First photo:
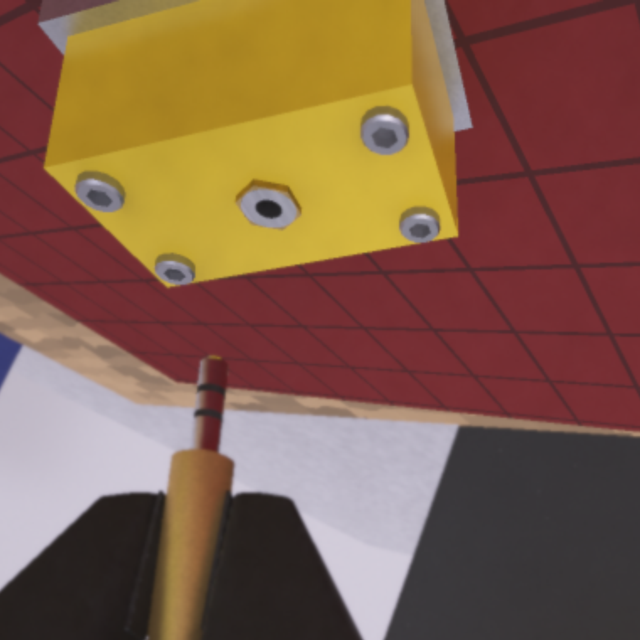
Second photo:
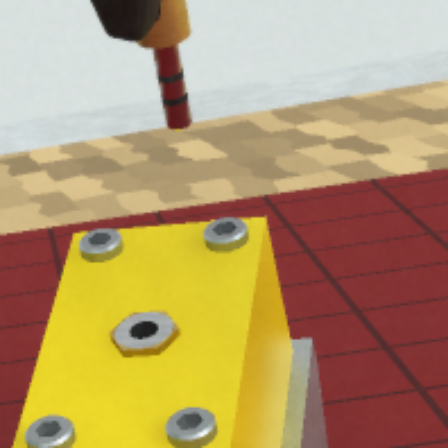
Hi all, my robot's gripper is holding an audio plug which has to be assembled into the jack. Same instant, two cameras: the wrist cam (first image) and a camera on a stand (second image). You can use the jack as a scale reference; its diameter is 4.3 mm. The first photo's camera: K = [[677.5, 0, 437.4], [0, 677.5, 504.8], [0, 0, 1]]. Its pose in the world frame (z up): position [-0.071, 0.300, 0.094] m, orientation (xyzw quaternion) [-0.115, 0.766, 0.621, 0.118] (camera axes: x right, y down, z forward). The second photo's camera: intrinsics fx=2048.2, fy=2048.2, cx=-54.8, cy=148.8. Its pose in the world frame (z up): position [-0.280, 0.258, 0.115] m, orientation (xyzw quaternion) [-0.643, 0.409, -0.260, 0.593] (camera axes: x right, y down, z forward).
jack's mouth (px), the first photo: (268, 209)
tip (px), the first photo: (215, 361)
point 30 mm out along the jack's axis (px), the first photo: (258, 376)
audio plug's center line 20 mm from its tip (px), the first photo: (198, 507)
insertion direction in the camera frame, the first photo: [-0.02, -0.96, 0.29]
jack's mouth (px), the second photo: (143, 330)
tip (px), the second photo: (179, 126)
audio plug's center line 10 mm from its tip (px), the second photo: (167, 61)
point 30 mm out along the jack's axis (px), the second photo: (101, 157)
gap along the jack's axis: 34 mm
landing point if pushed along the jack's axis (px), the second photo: (224, 325)
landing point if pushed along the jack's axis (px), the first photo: (232, 152)

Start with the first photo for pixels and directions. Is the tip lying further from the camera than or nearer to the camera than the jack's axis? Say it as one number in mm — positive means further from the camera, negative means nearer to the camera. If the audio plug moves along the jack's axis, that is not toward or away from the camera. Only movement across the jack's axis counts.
-10

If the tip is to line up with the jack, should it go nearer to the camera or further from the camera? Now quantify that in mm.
10 mm further
